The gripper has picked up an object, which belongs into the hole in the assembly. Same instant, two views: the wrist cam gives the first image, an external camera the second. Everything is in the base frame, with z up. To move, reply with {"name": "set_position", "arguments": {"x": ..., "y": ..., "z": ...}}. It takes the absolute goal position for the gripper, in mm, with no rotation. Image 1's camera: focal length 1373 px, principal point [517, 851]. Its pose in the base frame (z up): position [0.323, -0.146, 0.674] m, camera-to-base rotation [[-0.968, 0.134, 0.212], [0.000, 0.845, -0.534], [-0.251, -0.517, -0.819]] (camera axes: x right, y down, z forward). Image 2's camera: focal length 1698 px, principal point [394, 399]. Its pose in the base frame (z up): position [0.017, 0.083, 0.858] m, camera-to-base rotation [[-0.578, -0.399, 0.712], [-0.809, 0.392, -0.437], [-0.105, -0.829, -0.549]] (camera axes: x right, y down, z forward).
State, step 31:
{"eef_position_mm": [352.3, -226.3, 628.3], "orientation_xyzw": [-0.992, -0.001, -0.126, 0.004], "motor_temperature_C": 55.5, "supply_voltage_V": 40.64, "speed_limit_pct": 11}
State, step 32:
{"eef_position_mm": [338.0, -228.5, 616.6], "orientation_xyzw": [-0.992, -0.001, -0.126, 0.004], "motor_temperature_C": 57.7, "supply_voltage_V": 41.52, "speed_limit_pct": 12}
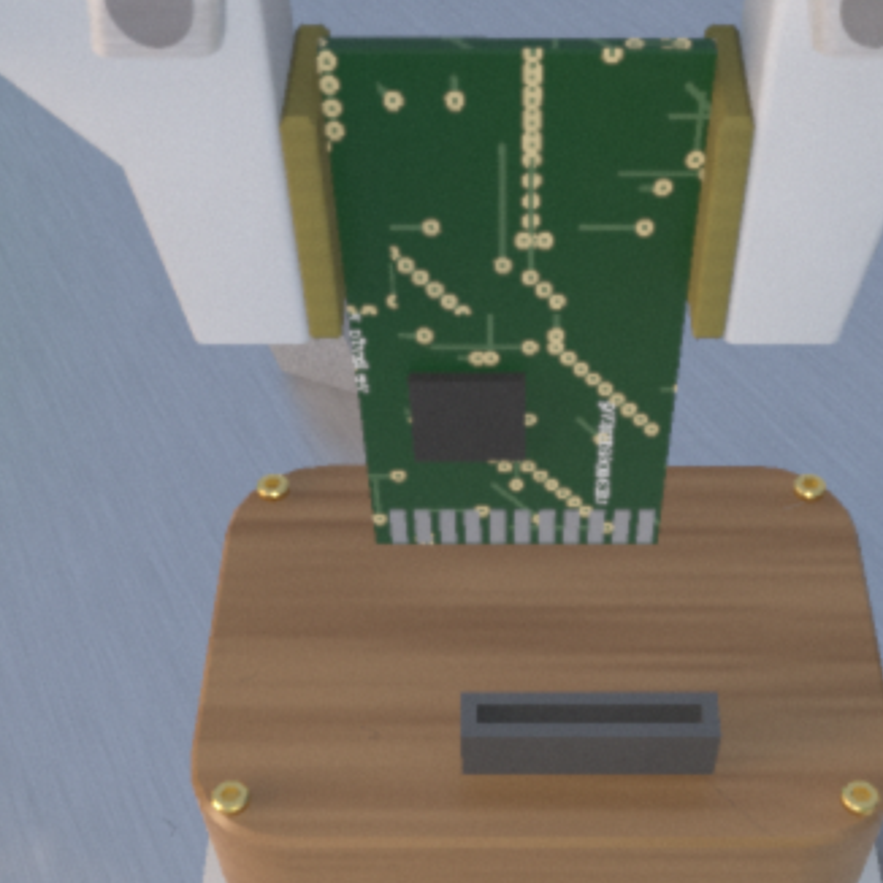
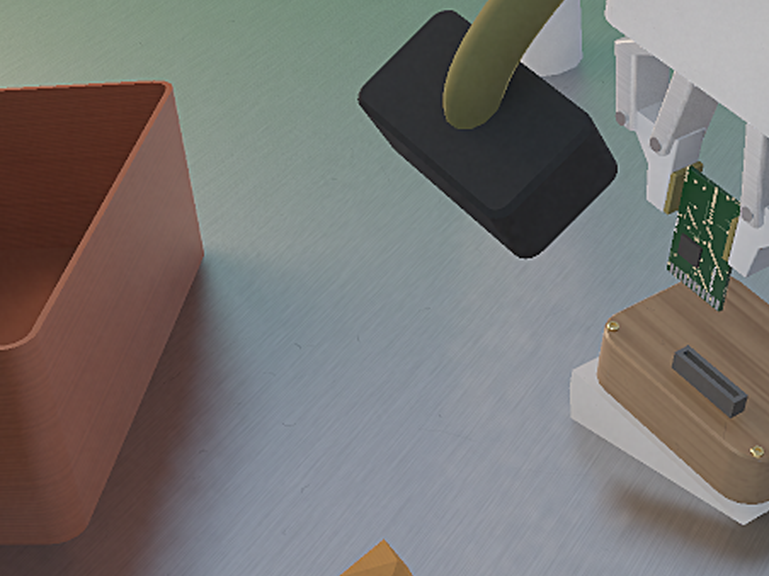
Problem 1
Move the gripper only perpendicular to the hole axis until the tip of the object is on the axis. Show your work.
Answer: Now at [338.0, -228.5, 616.6]
Move by [-7.5, -7.8, -2.0]
x: 338.0 - 7.5 = 330.5
y: -228.5 - 7.8 = -236.3
z: 616.6 - 2.0 = 614.6
Answer: {"name": "set_position", "arguments": {"x": 330.5, "y": -236.3, "z": 614.6}}

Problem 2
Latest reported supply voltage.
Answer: 41.52 V

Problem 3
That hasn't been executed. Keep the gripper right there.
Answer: {"name": "set_position", "arguments": {"x": 338.0, "y": -228.5, "z": 616.6}}
